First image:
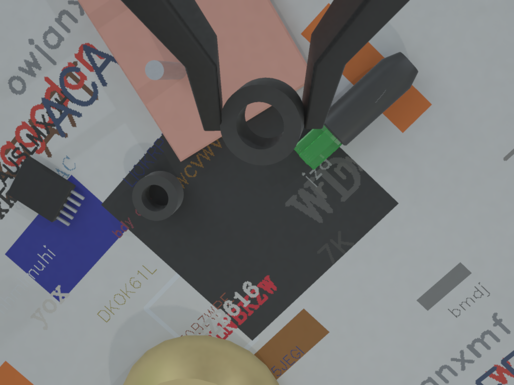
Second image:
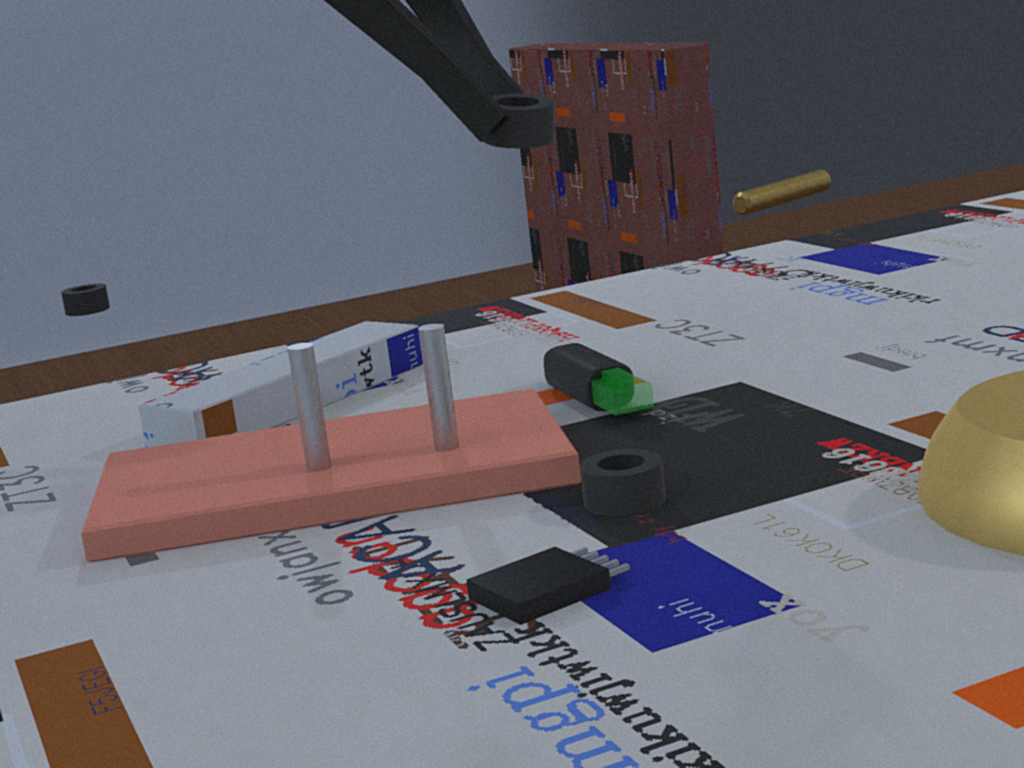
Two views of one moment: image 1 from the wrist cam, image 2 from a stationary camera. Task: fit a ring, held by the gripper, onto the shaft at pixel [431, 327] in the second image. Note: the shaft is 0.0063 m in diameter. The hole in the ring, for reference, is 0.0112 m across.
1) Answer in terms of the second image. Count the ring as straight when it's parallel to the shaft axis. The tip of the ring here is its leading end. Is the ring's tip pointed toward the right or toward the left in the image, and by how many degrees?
Toward the left, 6°
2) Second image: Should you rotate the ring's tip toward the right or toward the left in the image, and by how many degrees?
Toward the right, 6°
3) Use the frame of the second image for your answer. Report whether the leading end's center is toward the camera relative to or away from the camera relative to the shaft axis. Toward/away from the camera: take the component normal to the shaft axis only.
away
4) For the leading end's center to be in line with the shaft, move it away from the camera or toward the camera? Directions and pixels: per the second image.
toward
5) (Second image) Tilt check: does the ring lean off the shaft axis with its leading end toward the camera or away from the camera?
away
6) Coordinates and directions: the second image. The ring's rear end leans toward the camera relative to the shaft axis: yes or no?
yes
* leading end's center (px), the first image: [267, 116]
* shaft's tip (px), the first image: [154, 70]
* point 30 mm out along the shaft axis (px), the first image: [121, 69]
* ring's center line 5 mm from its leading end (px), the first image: [263, 120]
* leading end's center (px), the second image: [517, 139]
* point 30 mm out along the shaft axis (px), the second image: [415, 206]
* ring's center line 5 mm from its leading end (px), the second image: [517, 120]
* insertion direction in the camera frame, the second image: [0.11, 0.96, 0.26]
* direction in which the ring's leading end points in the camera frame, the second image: [0.00, 0.92, 0.39]
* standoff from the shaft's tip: 40 mm
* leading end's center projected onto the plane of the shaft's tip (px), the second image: [534, 287]
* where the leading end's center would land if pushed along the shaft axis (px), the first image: [277, 106]
